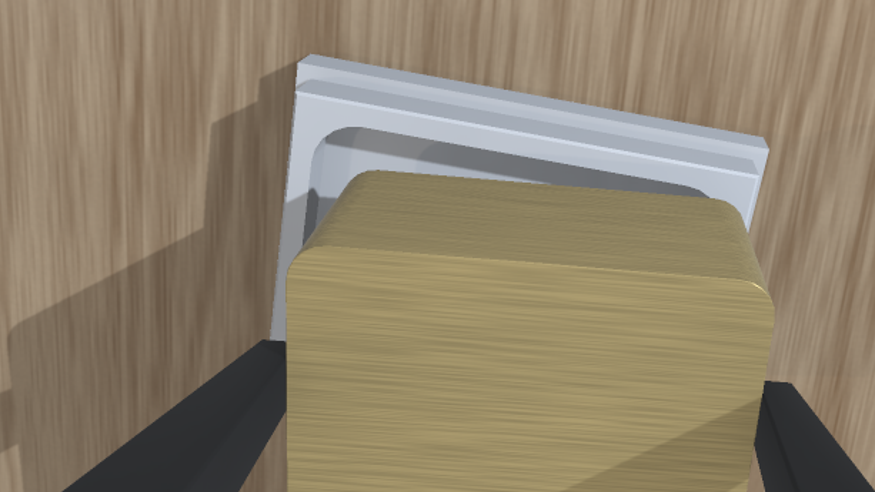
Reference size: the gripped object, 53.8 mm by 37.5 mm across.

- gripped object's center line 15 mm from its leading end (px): (529, 370)
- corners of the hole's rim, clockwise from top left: (316, 118), (731, 193), (670, 446), (287, 383)
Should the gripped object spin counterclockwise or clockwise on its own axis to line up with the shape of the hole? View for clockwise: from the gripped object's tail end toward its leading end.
clockwise
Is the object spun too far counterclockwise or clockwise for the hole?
Counterclockwise
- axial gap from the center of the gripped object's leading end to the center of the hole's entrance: 4 mm
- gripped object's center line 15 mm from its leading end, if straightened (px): (528, 368)
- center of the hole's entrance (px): (502, 291)
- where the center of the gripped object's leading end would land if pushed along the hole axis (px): (540, 296)
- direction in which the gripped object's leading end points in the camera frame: [-0.02, -0.29, 0.96]
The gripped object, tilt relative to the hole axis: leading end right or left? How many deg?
0.9° left
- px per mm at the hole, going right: 7.0
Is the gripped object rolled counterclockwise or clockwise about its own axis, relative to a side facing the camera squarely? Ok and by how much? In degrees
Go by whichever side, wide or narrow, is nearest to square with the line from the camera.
2.8° counterclockwise
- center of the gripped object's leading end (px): (537, 310)
